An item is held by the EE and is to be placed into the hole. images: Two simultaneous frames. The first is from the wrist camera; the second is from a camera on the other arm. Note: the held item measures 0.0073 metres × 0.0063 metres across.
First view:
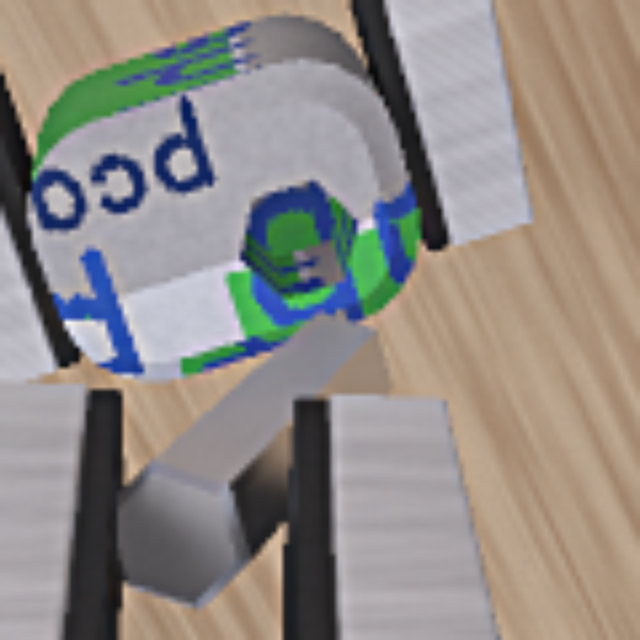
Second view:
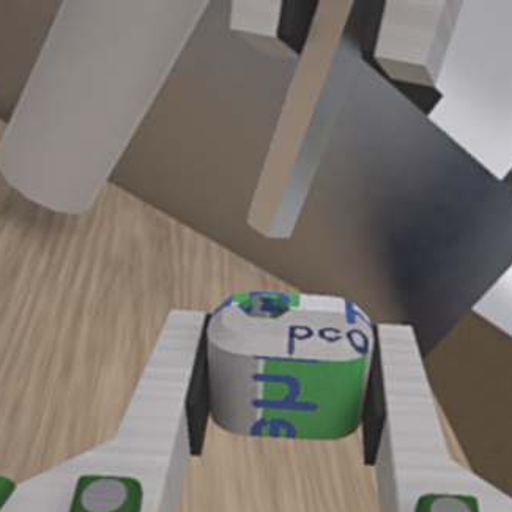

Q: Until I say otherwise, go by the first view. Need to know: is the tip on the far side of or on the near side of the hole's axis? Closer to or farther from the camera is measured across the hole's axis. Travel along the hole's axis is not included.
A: Far side
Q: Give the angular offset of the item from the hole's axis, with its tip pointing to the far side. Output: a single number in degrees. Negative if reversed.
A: 11
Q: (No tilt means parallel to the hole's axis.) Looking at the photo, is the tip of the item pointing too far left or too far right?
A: It's pointing too far right.
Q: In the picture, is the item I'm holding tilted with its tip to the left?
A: No
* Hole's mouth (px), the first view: (299, 240)
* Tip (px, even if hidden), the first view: (337, 369)
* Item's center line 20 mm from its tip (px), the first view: (243, 466)
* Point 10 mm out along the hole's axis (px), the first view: (313, 292)
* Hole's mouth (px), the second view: (264, 307)
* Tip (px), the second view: (268, 225)
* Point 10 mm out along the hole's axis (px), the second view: (266, 241)
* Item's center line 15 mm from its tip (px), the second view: (304, 126)
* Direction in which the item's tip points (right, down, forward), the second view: [-0.36, 0.64, 0.68]
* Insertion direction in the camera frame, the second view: [-0.08, 0.82, 0.57]
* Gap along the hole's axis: 10 mm
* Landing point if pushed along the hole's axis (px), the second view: (266, 292)
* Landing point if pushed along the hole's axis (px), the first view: (321, 311)
